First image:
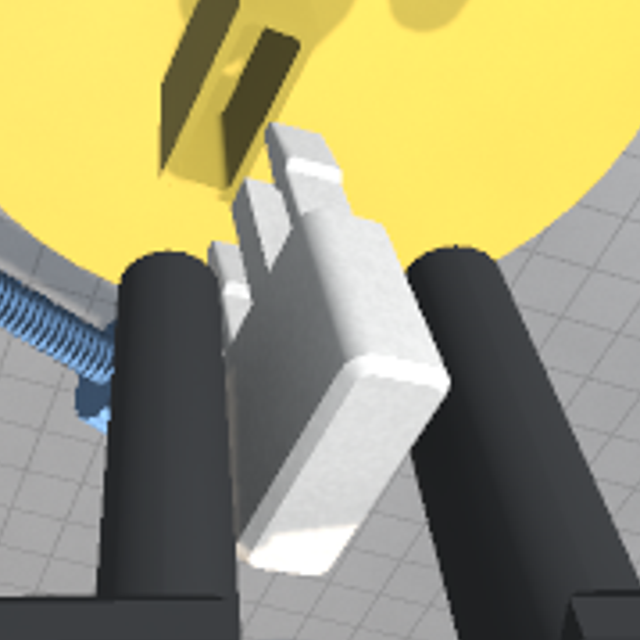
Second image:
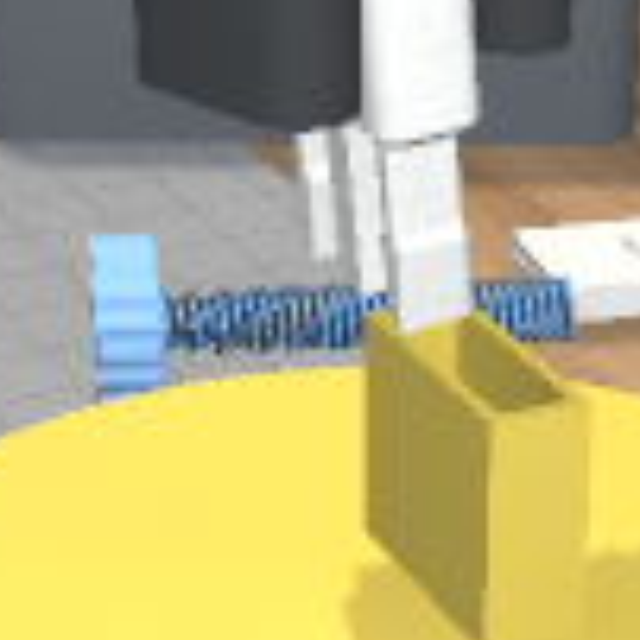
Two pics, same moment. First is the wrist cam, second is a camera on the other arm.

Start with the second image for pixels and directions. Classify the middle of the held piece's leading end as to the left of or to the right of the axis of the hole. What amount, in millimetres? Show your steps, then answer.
Leading end at (386, 282), hole at (476, 356)
Gap along the axis ≈ 5.3 mm
Pushed straight in, it lands at (386, 338)
Its miss has a component of 90.5 px to the left
Scale that way ≈ 11.24 px/mm
Offset = 90.5 / 11.24 = 8.1 mm
Answer: 8.1 mm left
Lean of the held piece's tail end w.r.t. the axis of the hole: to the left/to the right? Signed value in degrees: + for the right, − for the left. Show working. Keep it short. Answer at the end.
Leading end at (386, 282)
20 mm back along its center line: (365, 63)
If it were straight, that would be at (386, 59)
The difference has a component of 21.4 px to the left
At about 11.96 px/mm, that's 21.4 / 11.96 = 1.8 mm
Its tail end leans asin(1.8 / 20) = 5° that way, so its leading end points to the right
Answer: -5
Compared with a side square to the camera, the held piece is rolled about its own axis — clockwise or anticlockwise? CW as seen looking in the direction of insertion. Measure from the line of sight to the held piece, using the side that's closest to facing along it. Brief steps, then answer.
Across its leading end, its midline runs from (352, 291) to (419, 273)
Square to the camera, that would run from (348, 285) to (423, 279)
So it's rolled about 24° anticlockwise
Answer: Anticlockwise
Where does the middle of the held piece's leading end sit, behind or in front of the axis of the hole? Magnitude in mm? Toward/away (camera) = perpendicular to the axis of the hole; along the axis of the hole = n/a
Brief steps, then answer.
The second image: leading end at (386, 282), hole at (476, 356)
The first image: leading end at (262, 195), hole at (236, 110)
Let g be the gap along the axis, d the offset away from the second image's camera, and s the offset to the right in the second image
s ≈ -8.1 mm
In the second image it looks 6.2 mm out along the axis: 0.91 g + 0.41 d + 0.01 s = 6.2
In the first image it looks 1.9 mm across the axis (right is positive): -0.81 d - 0.58 s = 1.9
Solving: g = 5.3 mm, d = 3.5 mm
Answer: 3.5 mm behind
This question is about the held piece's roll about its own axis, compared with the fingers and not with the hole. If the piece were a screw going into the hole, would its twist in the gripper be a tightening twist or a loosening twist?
It would be a tightening twist of 22 degrees.
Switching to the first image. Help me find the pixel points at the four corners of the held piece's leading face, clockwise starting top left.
(270, 120), (323, 134), (256, 265), (205, 253)
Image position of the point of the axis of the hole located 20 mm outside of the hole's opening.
(248, 220)
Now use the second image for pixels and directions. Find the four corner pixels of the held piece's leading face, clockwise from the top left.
(305, 251), (371, 234), (471, 314), (402, 334)
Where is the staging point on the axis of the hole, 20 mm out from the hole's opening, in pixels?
(481, 137)
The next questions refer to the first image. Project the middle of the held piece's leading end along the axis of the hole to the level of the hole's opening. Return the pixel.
(259, 168)
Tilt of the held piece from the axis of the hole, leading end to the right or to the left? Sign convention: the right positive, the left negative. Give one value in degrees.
-5
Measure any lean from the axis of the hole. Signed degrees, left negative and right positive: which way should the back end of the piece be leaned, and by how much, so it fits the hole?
-5°
